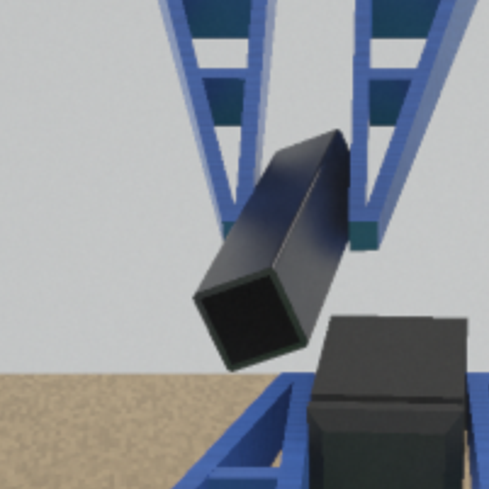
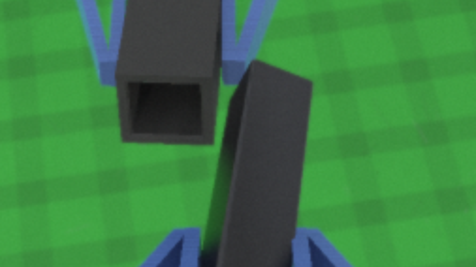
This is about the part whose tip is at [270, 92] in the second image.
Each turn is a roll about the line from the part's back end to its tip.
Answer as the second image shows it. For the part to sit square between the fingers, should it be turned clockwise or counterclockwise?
Counterclockwise
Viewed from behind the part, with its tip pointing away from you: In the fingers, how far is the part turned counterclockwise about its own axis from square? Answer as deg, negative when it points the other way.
-23
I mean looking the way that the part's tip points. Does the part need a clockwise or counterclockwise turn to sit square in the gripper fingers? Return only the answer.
Counterclockwise
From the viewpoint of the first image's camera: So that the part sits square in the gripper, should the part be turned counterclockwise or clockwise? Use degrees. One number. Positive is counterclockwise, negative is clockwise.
-23
